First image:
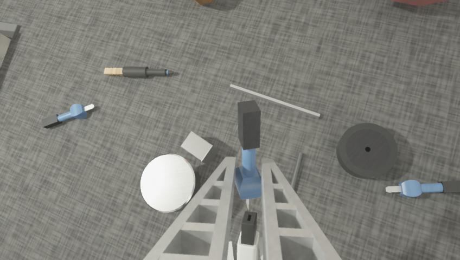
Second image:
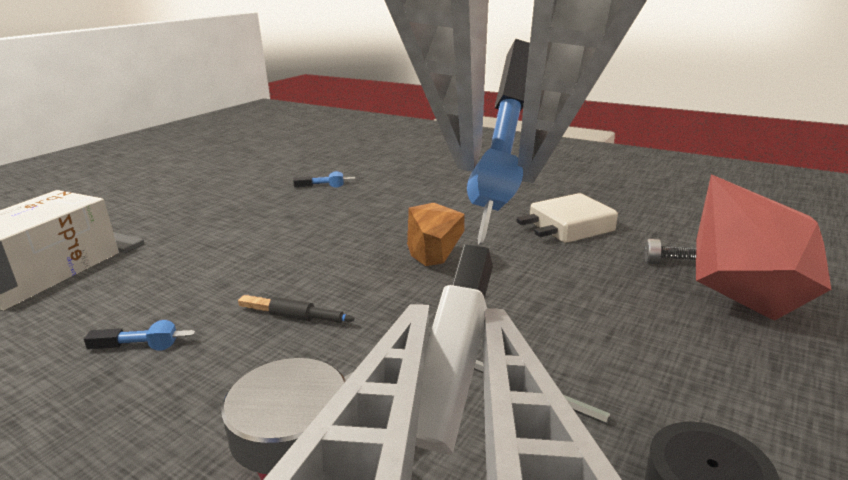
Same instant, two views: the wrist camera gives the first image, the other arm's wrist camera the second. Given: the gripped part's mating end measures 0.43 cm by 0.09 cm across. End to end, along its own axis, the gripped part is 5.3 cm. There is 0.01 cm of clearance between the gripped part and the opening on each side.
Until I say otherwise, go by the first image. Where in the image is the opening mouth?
(249, 217)
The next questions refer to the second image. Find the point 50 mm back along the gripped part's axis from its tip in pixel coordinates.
(520, 60)
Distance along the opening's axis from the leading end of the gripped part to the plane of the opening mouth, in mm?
3.6 mm
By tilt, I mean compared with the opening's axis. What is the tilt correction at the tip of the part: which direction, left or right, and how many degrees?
Left, 2.8°
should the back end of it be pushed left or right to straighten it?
right
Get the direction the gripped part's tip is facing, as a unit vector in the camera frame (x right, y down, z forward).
[-0.23, 0.94, -0.25]
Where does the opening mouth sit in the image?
(479, 254)
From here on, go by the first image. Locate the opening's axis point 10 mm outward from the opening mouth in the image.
(250, 198)
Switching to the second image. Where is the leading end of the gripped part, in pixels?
(480, 243)
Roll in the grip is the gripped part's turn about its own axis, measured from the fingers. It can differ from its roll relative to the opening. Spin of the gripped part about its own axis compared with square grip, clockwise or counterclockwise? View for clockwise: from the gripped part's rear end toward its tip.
Counterclockwise
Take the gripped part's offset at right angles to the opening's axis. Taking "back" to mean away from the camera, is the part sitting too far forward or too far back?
too far back
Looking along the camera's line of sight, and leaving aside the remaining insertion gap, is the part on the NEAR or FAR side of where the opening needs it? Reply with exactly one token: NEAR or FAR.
FAR
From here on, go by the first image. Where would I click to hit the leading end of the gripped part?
(248, 208)
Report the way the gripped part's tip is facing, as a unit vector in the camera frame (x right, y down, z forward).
[0.03, 0.82, 0.57]
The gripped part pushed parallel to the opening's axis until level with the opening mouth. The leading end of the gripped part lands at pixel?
(248, 215)
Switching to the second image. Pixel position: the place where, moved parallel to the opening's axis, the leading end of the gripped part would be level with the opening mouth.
(476, 256)
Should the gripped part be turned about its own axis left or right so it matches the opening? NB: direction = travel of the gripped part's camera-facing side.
Left
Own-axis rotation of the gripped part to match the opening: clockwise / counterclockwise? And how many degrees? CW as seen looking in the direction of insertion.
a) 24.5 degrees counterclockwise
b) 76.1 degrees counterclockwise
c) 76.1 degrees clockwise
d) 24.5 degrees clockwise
d
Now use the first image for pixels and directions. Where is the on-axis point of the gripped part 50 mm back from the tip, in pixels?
(248, 113)
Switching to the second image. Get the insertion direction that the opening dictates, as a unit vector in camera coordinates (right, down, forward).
[-0.28, 0.85, -0.45]
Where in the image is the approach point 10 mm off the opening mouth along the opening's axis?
(488, 218)
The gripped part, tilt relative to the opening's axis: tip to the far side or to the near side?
Far side
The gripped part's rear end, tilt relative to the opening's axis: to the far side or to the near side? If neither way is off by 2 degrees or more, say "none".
Near side
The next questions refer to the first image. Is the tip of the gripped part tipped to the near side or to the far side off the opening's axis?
Far side
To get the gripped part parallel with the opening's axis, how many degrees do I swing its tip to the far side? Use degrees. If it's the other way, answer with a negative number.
-13.0
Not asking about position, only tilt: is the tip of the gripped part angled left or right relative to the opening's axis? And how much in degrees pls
Right, 1.3 degrees
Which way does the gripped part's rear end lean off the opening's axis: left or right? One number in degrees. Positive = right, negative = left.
-1.3
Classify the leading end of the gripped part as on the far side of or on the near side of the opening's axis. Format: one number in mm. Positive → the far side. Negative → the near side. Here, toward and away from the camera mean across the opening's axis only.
1.5
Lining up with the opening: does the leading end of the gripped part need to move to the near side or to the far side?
Near side
